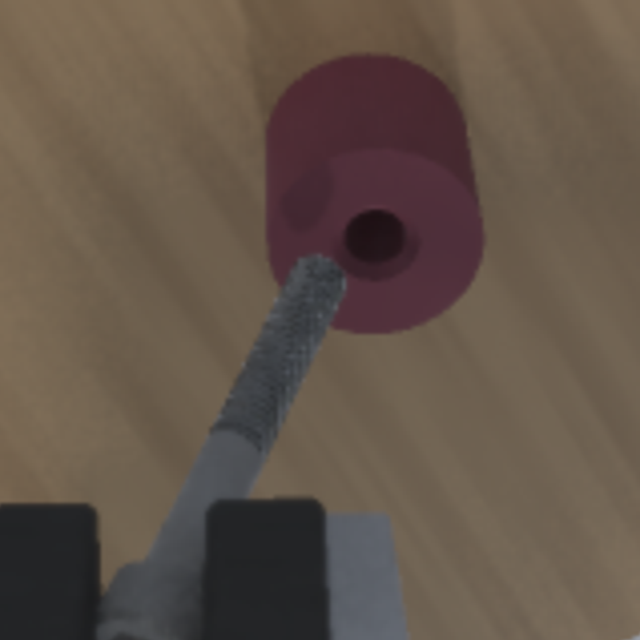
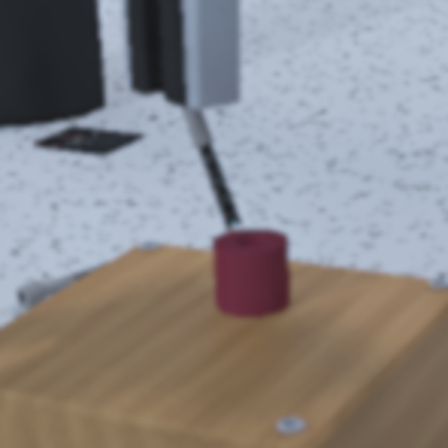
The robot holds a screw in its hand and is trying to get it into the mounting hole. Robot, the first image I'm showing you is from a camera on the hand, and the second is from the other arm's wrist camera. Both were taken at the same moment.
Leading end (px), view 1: [320, 276]
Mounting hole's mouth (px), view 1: [375, 243]
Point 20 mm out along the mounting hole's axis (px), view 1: [393, 429]
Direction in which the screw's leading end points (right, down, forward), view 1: [0.31, -0.48, 0.82]
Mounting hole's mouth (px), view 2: [250, 240]
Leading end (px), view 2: [234, 225]
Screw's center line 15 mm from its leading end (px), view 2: [207, 153]
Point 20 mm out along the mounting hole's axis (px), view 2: [245, 140]
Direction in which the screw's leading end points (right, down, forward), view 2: [0.34, 0.93, 0.12]
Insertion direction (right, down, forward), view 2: [0.05, 0.94, 0.35]
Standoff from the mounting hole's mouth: 2.2 mm
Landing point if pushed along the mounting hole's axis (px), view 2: [234, 236]
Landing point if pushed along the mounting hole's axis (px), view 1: [319, 258]

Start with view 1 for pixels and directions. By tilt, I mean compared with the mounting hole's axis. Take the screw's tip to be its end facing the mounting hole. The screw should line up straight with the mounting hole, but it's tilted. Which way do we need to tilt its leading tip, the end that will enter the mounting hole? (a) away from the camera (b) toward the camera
a

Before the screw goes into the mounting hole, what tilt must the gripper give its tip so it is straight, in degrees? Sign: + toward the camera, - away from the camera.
-6°

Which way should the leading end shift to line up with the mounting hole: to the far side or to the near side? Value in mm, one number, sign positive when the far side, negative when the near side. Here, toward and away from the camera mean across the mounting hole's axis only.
-0.8

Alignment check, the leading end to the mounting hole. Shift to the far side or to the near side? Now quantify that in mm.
0.8 mm to the near side

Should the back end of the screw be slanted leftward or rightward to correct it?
It should be slanted rightward.

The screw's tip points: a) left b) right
b
